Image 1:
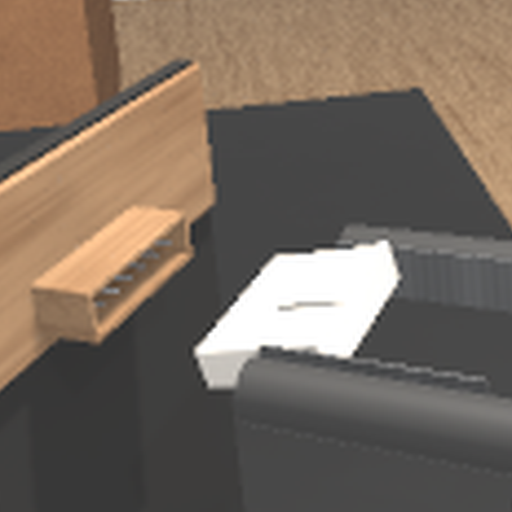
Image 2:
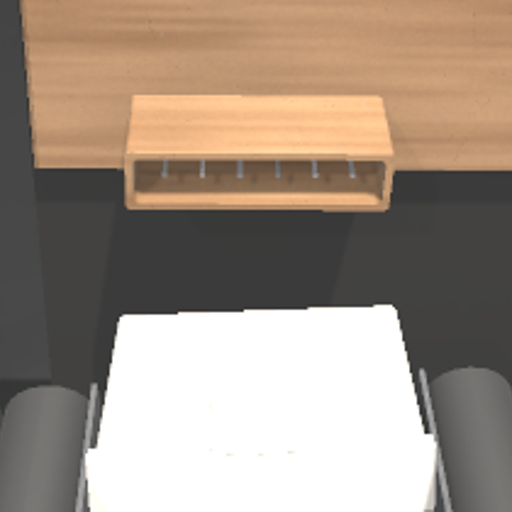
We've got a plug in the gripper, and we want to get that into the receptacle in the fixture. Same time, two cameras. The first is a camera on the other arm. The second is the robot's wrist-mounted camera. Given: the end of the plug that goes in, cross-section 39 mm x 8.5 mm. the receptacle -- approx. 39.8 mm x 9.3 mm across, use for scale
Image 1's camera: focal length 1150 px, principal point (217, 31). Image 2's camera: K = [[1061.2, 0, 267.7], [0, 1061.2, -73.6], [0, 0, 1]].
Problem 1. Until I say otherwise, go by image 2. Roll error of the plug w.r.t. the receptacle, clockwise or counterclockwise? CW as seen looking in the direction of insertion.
Counterclockwise

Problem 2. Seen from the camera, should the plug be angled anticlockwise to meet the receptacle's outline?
No

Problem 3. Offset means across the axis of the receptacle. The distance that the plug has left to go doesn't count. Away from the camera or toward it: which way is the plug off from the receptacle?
away

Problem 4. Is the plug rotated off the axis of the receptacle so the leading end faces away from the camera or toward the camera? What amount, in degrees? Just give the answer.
Away, 14°

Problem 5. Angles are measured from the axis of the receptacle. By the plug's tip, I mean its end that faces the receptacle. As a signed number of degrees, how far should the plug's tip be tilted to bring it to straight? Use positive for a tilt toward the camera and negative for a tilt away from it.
+14°

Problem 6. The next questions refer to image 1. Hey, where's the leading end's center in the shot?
(243, 318)

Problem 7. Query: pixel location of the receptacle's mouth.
(144, 273)

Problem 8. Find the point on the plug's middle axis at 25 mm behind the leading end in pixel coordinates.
(349, 309)

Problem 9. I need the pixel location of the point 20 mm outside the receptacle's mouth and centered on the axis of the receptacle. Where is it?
(226, 284)

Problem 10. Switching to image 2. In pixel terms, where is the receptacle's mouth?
(259, 182)

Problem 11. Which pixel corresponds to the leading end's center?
(258, 335)

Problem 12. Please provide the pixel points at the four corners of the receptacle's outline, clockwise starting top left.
(132, 159), (386, 160), (381, 204), (133, 203)

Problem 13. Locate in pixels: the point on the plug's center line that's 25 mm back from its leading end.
(261, 469)

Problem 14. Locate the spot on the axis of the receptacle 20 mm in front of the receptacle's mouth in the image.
(263, 280)

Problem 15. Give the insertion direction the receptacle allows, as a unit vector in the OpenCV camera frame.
[-0.04, -0.48, 0.87]

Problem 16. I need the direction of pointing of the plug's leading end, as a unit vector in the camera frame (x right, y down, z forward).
[-0.02, -0.27, 0.96]

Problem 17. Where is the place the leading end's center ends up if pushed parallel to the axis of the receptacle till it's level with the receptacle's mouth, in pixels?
(254, 215)

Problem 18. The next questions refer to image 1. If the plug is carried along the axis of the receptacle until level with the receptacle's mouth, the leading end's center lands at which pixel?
(147, 303)

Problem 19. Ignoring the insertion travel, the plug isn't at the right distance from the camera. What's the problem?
It's too far from the camera.
